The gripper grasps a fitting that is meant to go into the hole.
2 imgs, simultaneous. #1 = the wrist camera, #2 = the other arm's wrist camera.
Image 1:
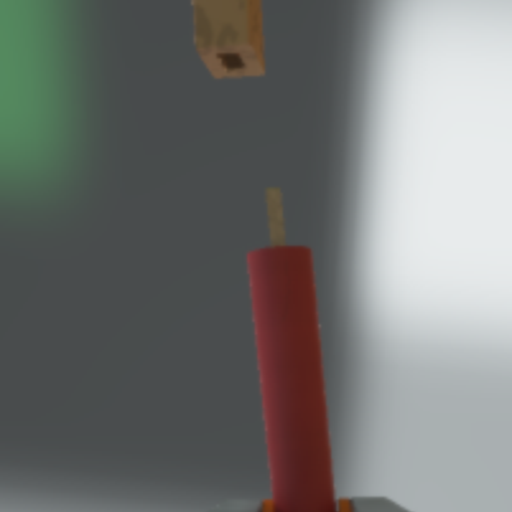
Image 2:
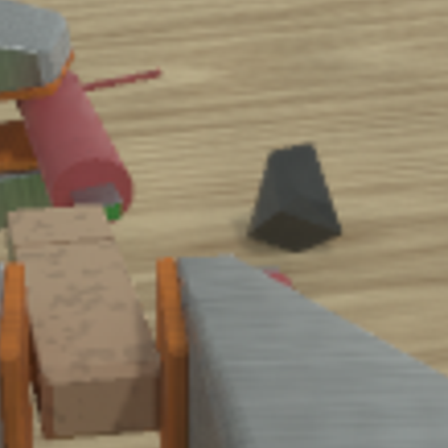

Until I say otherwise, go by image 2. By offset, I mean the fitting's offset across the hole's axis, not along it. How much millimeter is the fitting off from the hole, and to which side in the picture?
4.4 mm to the right
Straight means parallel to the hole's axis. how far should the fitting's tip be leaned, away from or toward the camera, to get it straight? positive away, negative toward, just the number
+2.7°
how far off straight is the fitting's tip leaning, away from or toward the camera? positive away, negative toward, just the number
-2.7°
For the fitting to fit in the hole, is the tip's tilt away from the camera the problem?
No
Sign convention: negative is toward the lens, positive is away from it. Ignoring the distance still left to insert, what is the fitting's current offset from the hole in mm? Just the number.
4.0
